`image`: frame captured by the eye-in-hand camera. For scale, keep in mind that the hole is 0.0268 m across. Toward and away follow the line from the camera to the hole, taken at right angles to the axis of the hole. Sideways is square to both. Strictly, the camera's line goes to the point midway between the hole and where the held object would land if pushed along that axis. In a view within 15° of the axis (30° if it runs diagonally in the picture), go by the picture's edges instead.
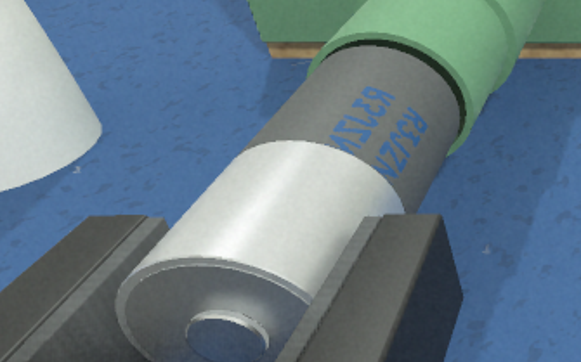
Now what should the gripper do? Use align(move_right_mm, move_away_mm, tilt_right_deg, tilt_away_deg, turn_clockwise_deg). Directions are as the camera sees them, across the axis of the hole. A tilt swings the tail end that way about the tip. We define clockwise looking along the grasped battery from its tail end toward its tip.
align(0.2, 0.2, 0, 0, 0)
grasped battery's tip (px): (386, 107)
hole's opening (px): (391, 102)
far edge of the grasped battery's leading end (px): (355, 151)
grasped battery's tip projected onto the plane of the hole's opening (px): (390, 101)
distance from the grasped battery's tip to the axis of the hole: 0.3 mm
